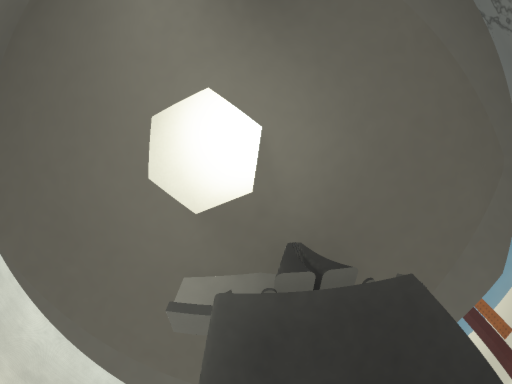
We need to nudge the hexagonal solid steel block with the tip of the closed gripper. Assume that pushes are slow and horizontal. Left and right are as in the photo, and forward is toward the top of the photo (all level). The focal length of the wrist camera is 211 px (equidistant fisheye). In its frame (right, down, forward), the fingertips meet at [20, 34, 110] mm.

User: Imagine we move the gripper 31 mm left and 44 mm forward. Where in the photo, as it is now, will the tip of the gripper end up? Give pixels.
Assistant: [231, 174]

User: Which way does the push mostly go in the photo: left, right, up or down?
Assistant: up

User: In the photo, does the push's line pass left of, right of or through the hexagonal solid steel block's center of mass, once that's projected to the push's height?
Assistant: Through it

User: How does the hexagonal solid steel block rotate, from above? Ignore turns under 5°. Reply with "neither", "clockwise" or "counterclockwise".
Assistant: neither

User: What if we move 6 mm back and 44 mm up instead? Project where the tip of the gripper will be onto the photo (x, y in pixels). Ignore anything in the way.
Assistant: [309, 326]

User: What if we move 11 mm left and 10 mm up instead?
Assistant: [274, 266]

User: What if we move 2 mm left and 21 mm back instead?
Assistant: [286, 283]
